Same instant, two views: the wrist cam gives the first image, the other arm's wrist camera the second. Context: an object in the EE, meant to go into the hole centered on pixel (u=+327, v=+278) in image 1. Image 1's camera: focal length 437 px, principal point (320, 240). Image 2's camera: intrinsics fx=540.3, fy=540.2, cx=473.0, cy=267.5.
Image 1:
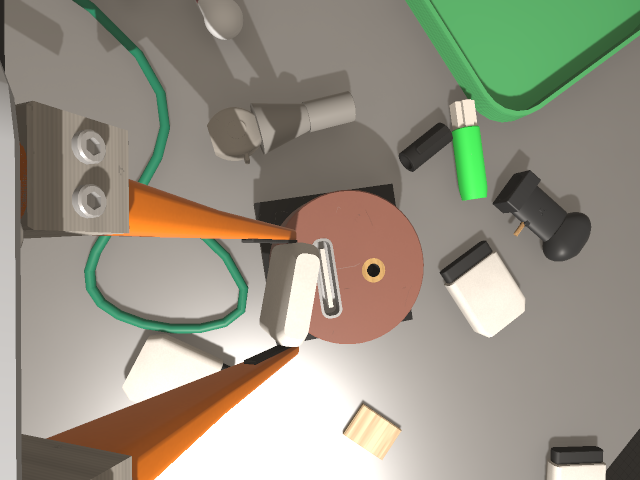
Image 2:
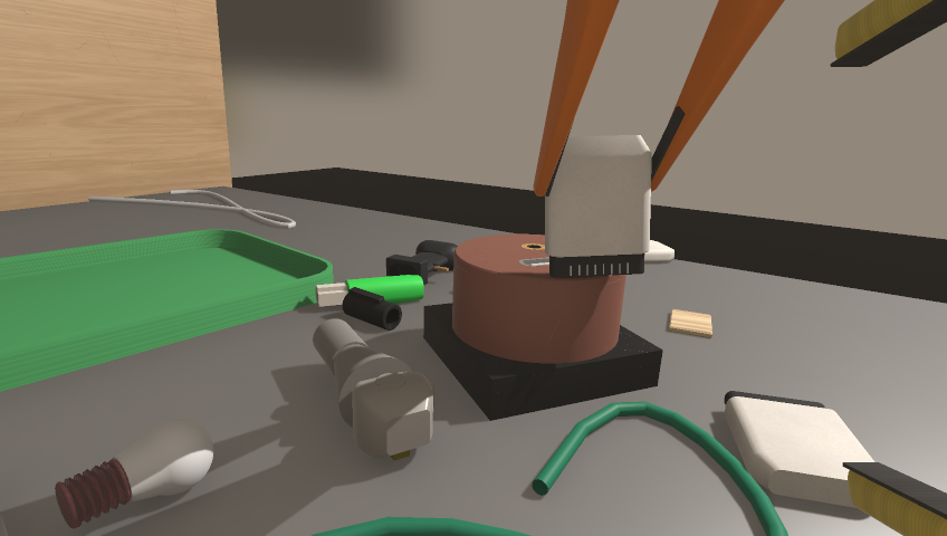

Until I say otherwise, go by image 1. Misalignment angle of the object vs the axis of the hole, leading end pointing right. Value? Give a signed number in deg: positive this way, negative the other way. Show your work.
Leading end at (274, 286)
30 mm back along its center line: (290, 292)
If it were straight, that would be at (279, 295)
The difference has a component of 10.8 px right
At about 2.78 px/mm, that's 10.8 / 2.78 = 3.9 mm
Its rear end leans asin(3.9 / 30) = 7° that way, so its leading end points left
=> -7
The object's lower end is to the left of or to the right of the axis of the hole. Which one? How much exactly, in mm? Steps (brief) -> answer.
Leading end at (274, 286), hole at (327, 278)
Gap along the axis ≈ 1.4 mm
Pushed straight in, it lands at (273, 286)
Its miss has a component of 53.3 px left
Scale that way ≈ 2.29 px/mm
Offset = 53.3 / 2.29 = 23.3 mm
=> Left, 23.3 mm
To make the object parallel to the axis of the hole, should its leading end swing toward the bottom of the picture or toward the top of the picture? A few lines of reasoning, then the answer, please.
Leading end at (274, 286)
30 mm back along its center line: (290, 292)
If it were straight, that would be at (279, 295)
The difference has a component of 3.3 px toward the top of the picture
At about 2.78 px/mm, that's 3.3 / 2.78 = 1.2 mm
Its rear end leans asin(1.2 / 30) = 2° that way, so its leading end points toward the bottom of the picture
=> Up
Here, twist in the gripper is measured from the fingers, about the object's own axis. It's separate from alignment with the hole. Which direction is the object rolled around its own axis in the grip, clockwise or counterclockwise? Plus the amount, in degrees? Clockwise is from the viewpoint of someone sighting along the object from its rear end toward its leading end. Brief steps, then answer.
Across its leading end, its midline runs from (267, 324) to (280, 248)
Square in the fingers, that would run from (274, 325) to (273, 248)
So it's rolled about 12° clockwise
=> Clockwise, 12°
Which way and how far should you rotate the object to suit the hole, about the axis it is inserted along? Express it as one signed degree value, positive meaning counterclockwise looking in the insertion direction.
+20°
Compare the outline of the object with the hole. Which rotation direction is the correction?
Counterclockwise
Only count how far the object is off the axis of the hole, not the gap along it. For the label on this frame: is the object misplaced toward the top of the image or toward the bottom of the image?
Bottom
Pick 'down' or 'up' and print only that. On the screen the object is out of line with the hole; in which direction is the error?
down
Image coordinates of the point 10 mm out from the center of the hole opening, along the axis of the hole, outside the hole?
(331, 280)
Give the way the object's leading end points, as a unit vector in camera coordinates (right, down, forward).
[-0.30, 0.04, 0.95]
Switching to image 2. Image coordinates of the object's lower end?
(596, 274)
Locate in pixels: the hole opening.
(561, 260)
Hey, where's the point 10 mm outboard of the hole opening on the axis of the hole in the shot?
(563, 234)
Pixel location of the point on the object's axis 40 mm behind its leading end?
(597, 156)
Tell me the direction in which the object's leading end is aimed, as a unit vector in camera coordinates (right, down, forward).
[0.03, 0.98, 0.17]
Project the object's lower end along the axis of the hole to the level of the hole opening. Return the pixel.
(596, 278)
